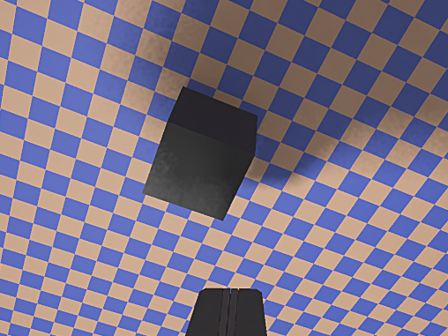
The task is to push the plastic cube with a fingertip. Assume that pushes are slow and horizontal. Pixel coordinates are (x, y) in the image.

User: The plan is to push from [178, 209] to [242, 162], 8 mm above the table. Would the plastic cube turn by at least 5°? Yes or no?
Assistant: Yes
